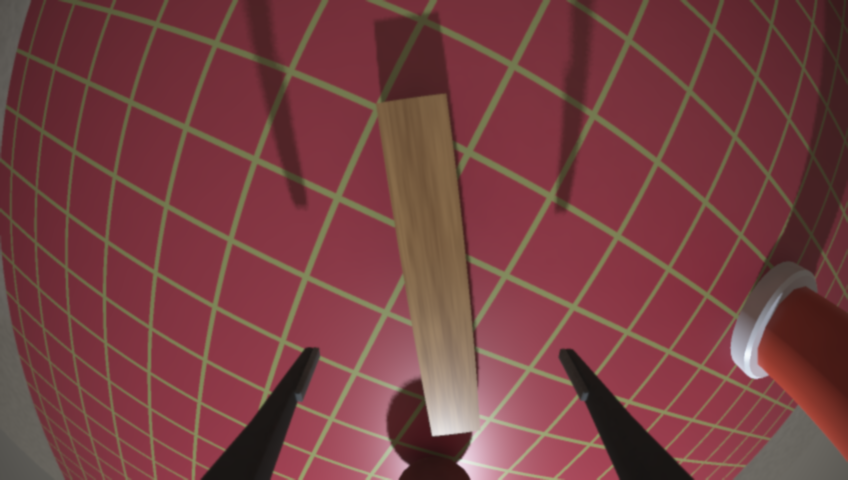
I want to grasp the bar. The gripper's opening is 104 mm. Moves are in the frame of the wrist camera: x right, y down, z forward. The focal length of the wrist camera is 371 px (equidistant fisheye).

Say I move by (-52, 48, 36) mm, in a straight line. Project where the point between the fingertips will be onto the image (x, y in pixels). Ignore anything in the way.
(342, 415)

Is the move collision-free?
No
